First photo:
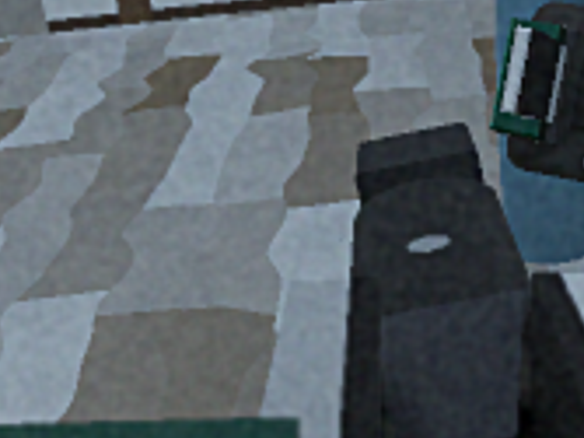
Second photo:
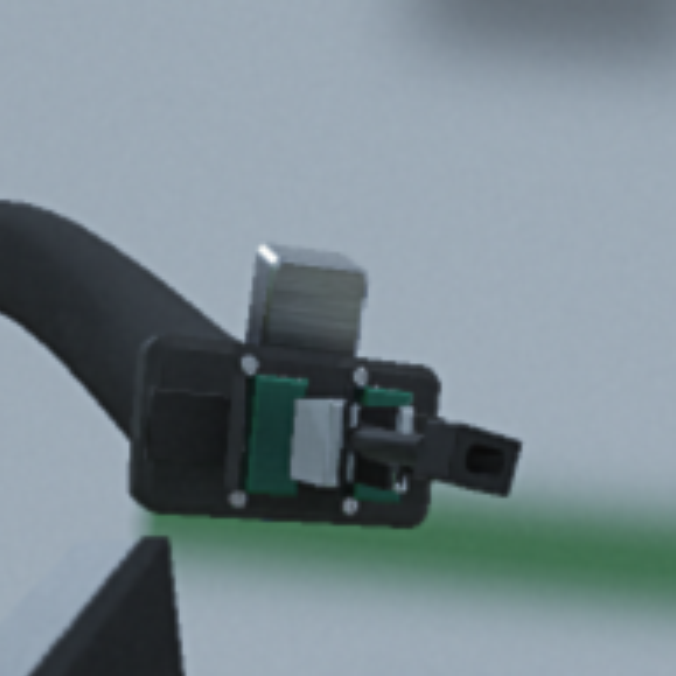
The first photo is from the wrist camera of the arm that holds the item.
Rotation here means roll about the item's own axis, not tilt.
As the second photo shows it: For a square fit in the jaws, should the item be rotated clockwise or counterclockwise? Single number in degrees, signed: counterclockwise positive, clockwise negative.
+10
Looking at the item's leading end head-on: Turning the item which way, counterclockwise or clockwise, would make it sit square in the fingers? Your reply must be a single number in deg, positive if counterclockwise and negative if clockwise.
+10
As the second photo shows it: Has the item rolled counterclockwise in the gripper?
no
